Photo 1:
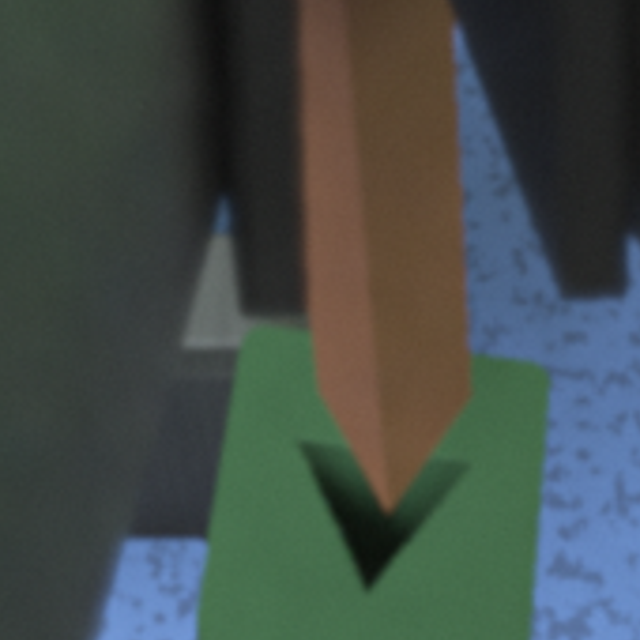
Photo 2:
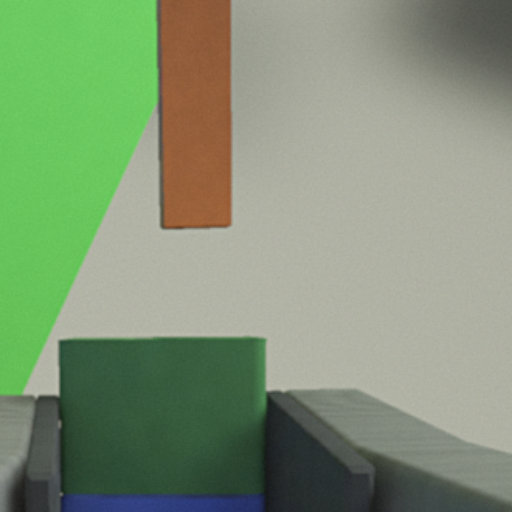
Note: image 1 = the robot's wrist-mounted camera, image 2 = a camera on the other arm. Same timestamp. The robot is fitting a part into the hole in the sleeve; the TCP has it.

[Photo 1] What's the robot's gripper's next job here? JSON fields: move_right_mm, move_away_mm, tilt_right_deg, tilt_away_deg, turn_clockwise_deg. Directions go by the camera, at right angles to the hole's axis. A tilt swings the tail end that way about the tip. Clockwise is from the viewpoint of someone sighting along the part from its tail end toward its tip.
{"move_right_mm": -0.6, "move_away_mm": 2.6, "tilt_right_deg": 5, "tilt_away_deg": -1, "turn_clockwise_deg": 3}
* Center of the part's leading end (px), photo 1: (393, 435)
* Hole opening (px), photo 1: (378, 495)
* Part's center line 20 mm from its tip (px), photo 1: (376, 228)
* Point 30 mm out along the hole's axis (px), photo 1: (398, 213)
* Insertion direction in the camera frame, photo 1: [0.00, 0.71, 0.70]
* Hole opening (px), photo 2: (161, 338)
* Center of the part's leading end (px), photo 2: (185, 229)
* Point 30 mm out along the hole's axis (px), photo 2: (161, 56)
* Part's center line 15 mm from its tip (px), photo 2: (183, 85)
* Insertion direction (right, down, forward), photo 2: [0.01, 0.99, 0.12]
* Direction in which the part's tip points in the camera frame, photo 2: [0.03, 0.98, 0.21]
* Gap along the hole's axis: 11.8 mm
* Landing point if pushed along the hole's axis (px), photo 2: (185, 337)
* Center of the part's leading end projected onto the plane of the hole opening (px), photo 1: (385, 536)
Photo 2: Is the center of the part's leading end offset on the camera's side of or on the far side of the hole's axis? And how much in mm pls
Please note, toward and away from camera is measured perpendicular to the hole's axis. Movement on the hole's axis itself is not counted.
0.7 mm to the far side
